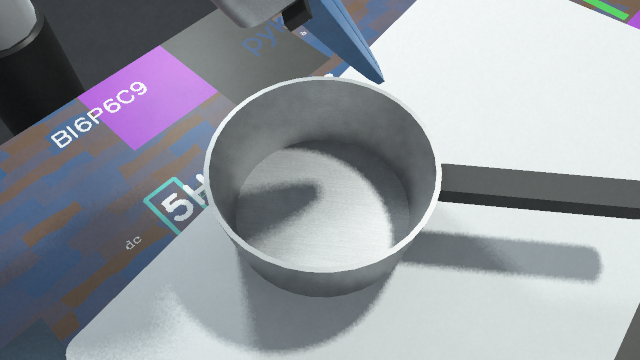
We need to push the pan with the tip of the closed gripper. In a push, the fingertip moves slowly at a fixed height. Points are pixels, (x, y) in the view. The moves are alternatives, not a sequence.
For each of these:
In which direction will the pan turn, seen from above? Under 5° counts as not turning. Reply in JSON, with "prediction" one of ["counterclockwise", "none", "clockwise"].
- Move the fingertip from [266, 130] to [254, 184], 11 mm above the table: {"prediction": "counterclockwise"}
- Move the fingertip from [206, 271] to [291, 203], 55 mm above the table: {"prediction": "none"}
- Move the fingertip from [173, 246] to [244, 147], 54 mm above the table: {"prediction": "clockwise"}
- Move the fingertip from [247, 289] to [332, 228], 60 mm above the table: {"prediction": "counterclockwise"}
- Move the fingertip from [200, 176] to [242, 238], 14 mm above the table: {"prediction": "counterclockwise"}
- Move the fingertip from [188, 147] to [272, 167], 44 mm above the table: {"prediction": "none"}
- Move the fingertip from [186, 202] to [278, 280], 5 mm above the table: {"prediction": "counterclockwise"}
